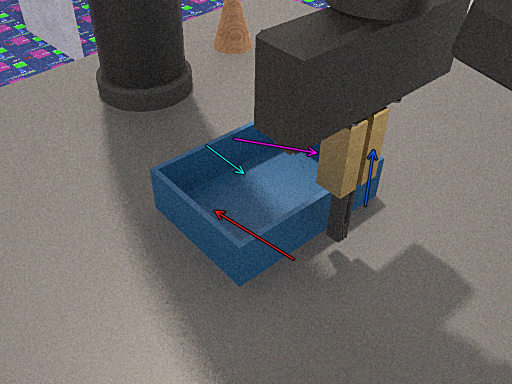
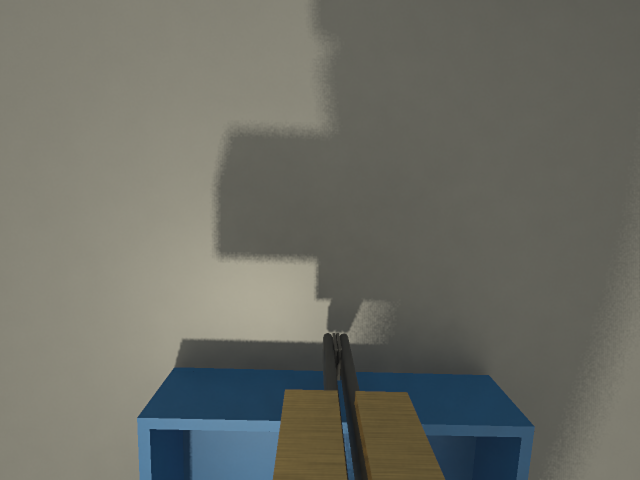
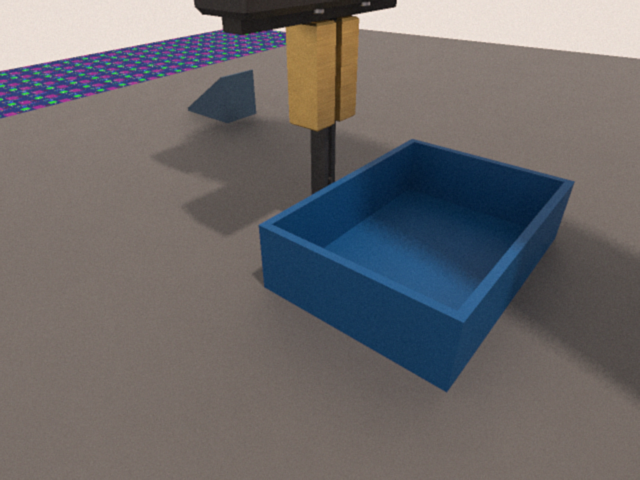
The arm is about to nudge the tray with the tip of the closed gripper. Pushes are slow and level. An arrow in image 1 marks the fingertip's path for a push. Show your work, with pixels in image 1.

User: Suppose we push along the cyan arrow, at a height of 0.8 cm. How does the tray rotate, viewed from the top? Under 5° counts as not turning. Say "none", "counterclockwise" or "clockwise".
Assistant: Center of mass: (268, 188)
Path: (206, 145) to (243, 173)
Looking along the push, its line passes 0.1 cm left of the center of mass.
That leaves almost no lever to turn it.
Answer: none
